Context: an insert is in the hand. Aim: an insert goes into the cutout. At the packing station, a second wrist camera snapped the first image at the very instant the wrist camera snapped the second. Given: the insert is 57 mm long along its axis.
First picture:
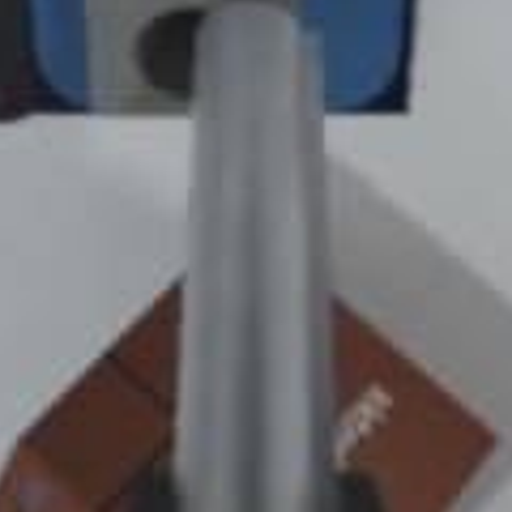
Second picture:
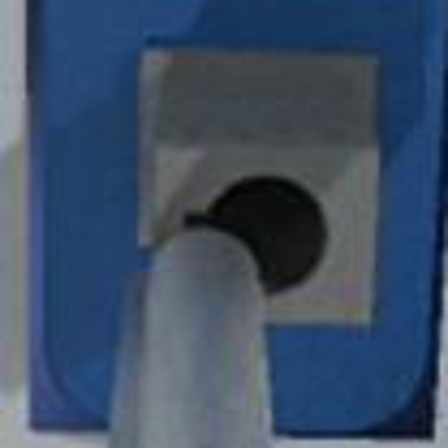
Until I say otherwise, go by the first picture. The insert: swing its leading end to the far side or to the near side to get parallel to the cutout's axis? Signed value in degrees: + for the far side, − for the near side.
0

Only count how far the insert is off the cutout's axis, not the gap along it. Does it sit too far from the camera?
No.

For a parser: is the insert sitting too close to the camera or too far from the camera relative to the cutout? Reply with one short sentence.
It is too close to the camera.
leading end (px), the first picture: (249, 39)
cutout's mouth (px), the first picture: (193, 55)
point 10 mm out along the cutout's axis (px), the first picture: (189, 132)
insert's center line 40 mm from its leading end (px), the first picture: (245, 412)
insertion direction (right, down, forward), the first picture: [0.00, -0.58, 0.81]
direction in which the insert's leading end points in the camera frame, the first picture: [0.00, -0.58, 0.81]
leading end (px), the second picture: (203, 280)
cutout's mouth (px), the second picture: (264, 237)
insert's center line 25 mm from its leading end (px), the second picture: (202, 411)
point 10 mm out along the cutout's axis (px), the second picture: (268, 280)
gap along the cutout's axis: 1.7 mm
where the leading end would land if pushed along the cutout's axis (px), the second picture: (203, 273)
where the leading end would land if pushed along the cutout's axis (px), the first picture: (249, 26)

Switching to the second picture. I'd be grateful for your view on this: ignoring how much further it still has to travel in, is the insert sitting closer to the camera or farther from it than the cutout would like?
farther

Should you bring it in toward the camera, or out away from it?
In toward the camera
